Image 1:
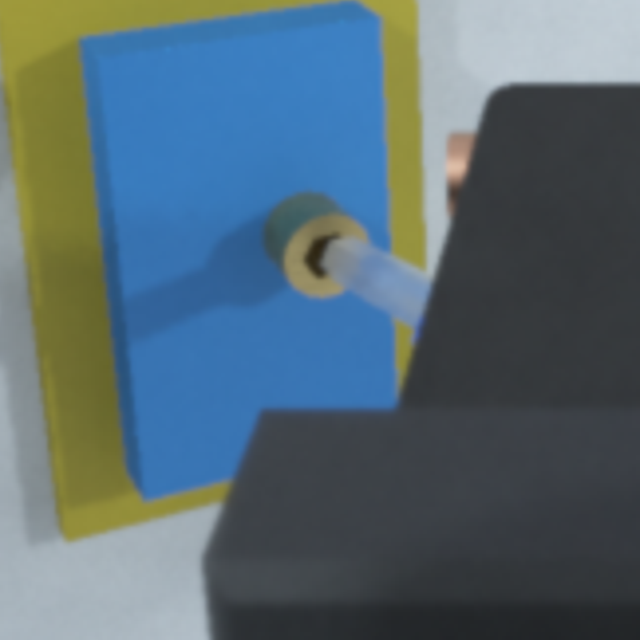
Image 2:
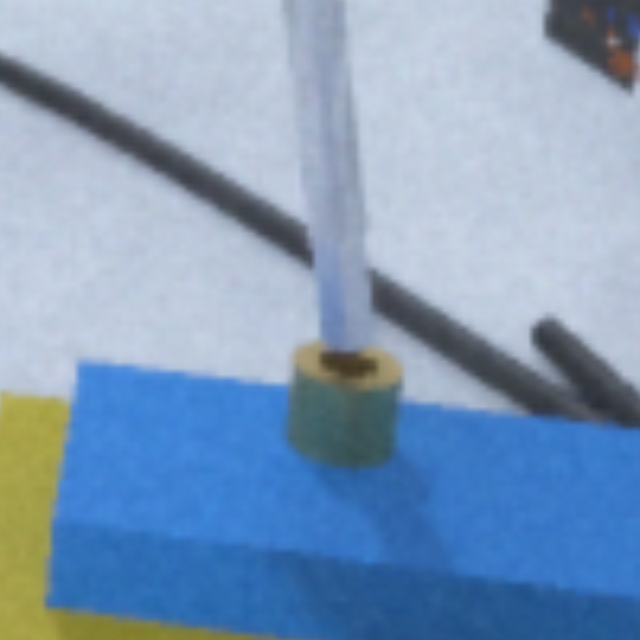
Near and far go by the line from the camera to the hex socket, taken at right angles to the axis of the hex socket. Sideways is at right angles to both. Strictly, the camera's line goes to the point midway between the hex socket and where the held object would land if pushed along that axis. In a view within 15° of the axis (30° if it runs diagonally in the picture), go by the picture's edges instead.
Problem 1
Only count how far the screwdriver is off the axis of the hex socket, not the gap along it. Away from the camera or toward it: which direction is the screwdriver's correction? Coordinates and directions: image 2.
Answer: Toward the camera.
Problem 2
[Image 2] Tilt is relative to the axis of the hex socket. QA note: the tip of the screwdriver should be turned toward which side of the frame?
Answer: Left
